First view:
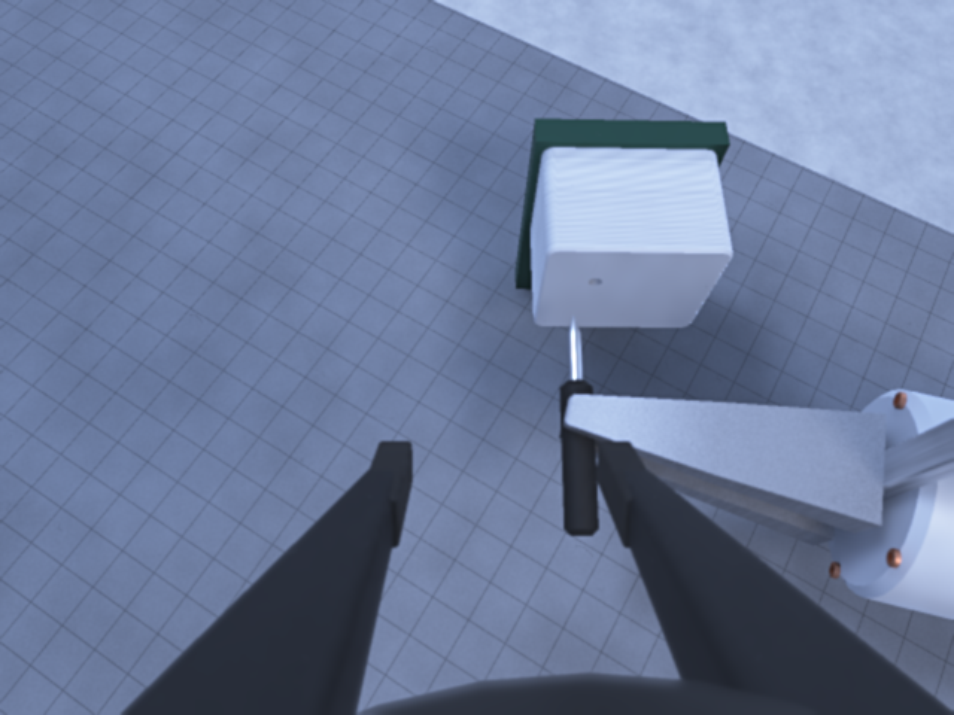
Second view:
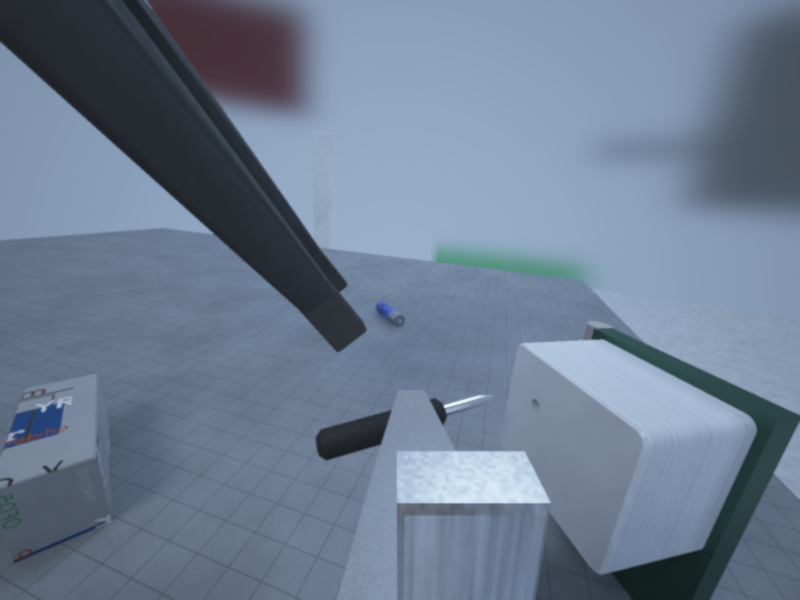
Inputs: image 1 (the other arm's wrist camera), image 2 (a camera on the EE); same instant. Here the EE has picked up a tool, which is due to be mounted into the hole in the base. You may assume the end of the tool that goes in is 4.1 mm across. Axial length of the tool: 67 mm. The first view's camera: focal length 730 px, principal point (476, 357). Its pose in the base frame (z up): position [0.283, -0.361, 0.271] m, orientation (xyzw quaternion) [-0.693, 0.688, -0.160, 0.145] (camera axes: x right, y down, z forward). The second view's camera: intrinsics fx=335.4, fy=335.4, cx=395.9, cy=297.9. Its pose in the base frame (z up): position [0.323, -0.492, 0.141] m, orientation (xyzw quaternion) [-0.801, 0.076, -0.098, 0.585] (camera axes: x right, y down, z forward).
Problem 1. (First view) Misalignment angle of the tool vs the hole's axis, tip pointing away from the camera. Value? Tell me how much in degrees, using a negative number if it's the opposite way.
-11
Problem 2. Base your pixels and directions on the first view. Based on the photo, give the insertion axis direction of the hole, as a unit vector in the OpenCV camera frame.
[0.00, -0.91, 0.42]
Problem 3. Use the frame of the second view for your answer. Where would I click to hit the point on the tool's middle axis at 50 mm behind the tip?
(365, 432)
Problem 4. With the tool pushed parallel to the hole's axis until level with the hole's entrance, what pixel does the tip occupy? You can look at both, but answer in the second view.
(523, 393)
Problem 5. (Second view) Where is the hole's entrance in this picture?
(535, 405)
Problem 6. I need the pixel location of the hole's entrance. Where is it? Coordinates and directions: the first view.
(595, 282)
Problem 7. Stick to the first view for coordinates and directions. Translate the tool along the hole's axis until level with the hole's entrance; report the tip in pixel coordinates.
(571, 281)
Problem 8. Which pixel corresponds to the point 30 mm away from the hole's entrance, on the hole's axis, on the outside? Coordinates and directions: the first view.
(601, 367)
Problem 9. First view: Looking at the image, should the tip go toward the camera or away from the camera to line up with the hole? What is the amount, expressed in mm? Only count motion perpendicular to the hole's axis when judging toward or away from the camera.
Away, 1.4 mm
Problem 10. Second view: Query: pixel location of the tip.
(495, 396)
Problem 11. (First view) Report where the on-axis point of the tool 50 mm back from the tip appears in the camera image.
(579, 477)
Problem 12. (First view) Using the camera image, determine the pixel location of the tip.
(573, 315)
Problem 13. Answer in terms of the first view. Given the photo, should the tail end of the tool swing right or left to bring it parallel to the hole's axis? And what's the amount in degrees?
Right, 1 deg
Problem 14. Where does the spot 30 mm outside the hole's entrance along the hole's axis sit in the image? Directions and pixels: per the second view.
(460, 412)
